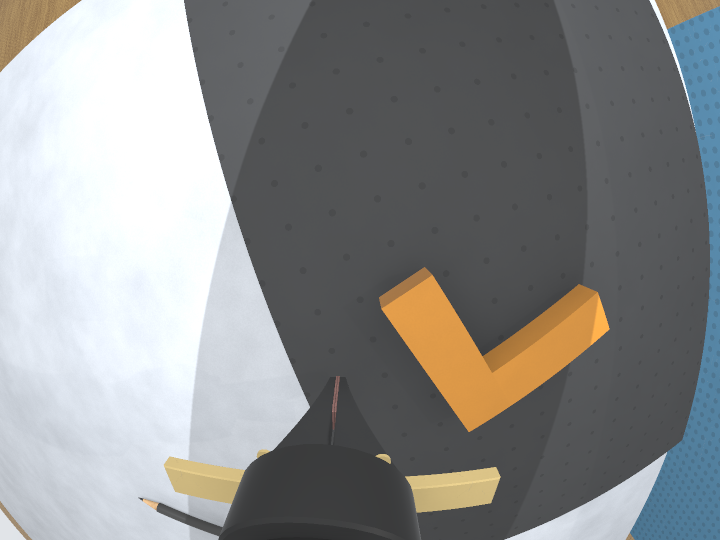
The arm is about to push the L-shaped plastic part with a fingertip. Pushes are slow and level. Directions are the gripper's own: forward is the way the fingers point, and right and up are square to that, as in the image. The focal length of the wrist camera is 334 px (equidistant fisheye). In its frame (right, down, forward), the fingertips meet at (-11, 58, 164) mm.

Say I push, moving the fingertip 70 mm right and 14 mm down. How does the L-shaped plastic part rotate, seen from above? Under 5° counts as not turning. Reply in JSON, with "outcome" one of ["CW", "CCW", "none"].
{"outcome": "CCW"}

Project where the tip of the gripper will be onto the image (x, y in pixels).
(466, 402)

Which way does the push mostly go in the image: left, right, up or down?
right

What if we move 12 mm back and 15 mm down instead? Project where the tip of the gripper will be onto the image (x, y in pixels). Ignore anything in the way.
(337, 421)
